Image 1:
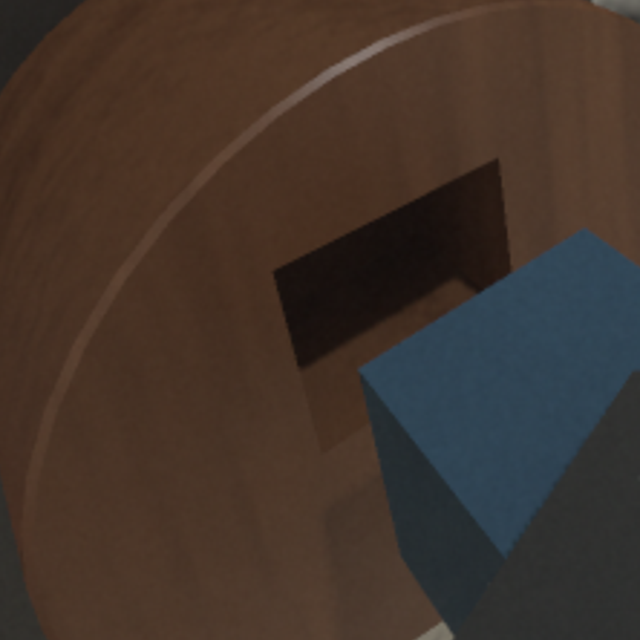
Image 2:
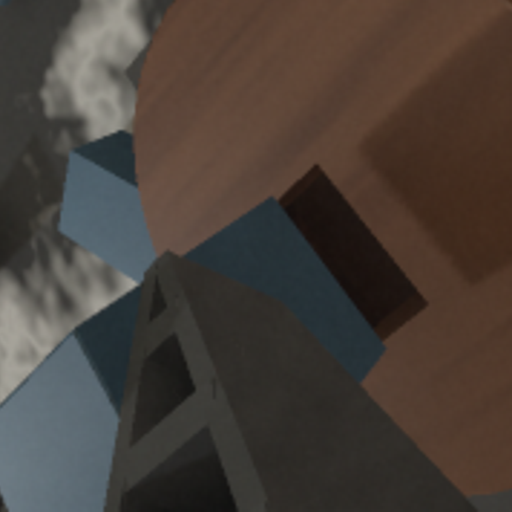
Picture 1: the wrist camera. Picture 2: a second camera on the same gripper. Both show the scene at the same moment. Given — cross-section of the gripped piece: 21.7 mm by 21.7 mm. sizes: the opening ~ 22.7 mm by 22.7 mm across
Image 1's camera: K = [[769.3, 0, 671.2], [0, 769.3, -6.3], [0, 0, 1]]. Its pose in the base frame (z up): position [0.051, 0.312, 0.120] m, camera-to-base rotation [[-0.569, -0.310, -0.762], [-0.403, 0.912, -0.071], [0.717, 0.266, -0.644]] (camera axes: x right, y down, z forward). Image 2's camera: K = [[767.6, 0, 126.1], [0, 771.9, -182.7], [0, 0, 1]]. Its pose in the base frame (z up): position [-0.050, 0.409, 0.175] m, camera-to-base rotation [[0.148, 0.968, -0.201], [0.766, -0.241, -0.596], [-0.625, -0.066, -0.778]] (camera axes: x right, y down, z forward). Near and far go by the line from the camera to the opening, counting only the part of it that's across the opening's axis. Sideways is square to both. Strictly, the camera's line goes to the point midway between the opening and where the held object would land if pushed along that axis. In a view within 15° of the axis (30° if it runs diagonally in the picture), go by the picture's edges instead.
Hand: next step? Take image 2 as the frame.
It's lined up and straight, so slide it straight in.
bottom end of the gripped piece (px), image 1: [494, 382]
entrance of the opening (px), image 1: [413, 300]
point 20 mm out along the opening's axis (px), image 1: [533, 425]
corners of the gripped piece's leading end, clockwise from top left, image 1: [356, 366], [582, 225], [593, 394], [398, 553]
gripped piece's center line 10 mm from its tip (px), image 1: [565, 456]
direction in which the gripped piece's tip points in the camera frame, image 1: [-0.72, -0.27, 0.65]
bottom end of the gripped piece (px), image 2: [278, 310]
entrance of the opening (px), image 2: [321, 272]
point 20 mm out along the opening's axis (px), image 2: [257, 331]
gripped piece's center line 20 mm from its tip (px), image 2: [199, 383]
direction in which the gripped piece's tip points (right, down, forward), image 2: [0.62, 0.06, 0.78]
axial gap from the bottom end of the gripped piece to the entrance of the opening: 14.0 mm
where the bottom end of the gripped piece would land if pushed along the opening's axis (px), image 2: [321, 270]
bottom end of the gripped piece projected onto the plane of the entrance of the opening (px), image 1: [415, 300]
